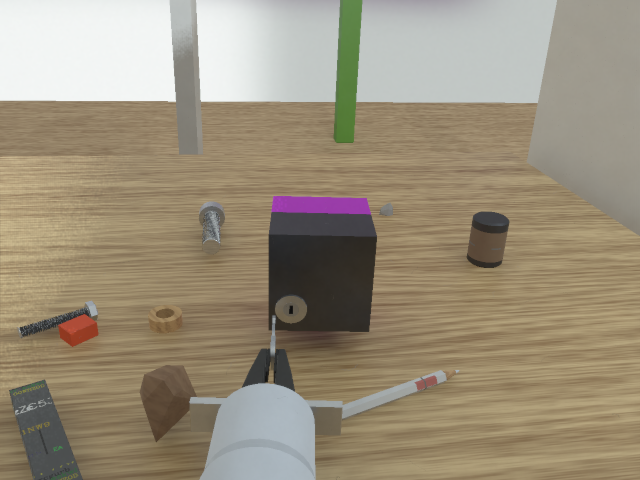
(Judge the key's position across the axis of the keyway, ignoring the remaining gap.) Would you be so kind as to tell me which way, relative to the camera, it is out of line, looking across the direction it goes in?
Away from the camera
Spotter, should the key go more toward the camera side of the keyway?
Yes
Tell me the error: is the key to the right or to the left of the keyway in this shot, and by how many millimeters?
To the left, 13.2 millimeters
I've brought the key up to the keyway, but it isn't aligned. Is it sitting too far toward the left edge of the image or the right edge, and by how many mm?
The left edge, 13.2 mm
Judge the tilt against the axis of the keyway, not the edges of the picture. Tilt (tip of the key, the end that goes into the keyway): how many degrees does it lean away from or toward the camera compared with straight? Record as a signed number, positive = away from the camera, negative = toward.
-5.2°
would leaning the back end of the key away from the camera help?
no
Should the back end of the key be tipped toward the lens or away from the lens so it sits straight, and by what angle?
Toward the lens, 5.2°
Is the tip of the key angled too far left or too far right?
Too far left
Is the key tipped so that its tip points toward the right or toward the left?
Its tip points toward the left.
